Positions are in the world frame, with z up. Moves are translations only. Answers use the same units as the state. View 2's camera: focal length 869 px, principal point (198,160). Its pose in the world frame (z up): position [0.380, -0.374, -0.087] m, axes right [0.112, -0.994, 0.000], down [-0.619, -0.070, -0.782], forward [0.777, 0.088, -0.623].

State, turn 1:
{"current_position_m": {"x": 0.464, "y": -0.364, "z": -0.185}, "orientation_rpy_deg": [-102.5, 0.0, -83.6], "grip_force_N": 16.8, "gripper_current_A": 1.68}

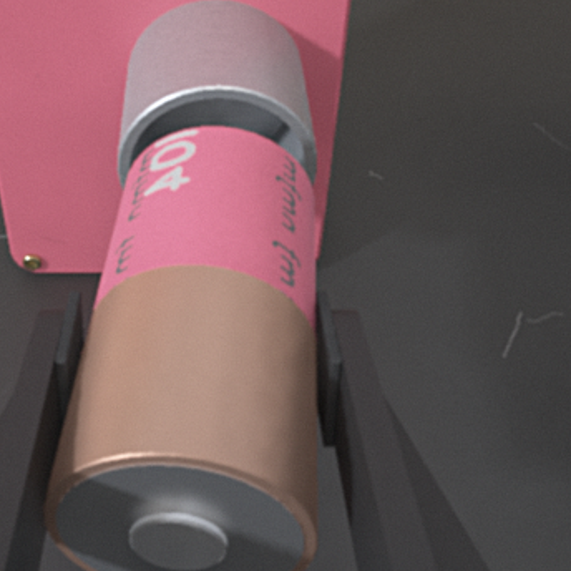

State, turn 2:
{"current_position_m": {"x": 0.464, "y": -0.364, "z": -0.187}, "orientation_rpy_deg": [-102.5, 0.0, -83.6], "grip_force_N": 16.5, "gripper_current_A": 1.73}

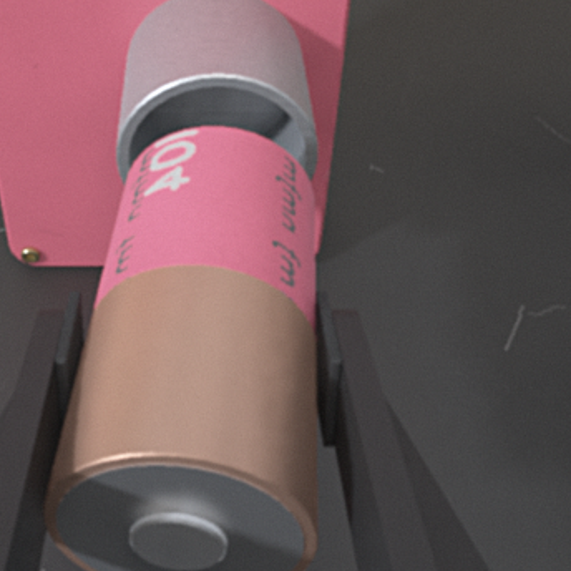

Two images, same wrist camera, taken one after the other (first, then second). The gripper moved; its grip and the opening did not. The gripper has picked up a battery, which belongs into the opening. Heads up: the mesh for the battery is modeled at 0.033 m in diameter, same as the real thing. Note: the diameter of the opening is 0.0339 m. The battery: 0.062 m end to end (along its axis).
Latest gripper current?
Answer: 1.73 A

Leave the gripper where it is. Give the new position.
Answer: {"x": 0.464, "y": -0.364, "z": -0.187}
